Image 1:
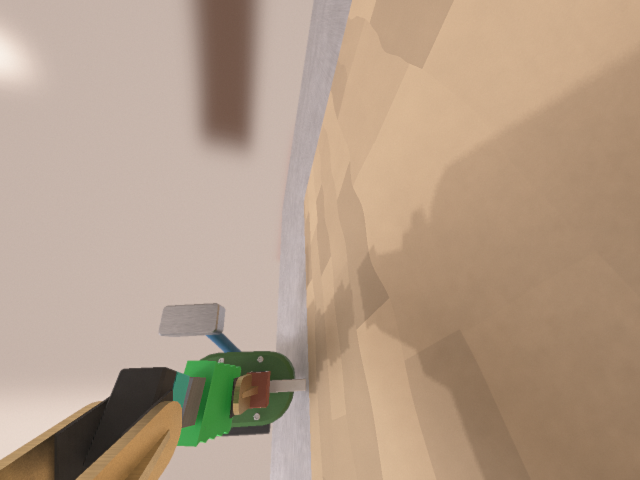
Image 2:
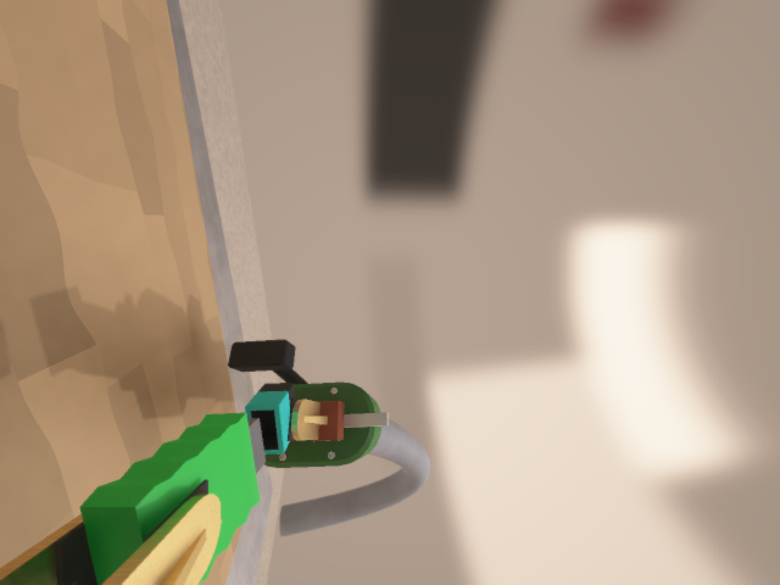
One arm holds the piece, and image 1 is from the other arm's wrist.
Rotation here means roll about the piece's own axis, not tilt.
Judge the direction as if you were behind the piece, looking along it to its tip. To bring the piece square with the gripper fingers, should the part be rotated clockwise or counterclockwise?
Clockwise

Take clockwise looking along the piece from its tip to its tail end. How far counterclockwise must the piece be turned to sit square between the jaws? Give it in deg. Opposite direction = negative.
4

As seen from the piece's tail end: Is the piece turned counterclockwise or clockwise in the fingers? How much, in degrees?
Counterclockwise, 4°

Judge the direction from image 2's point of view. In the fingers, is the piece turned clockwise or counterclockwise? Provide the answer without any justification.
Counterclockwise
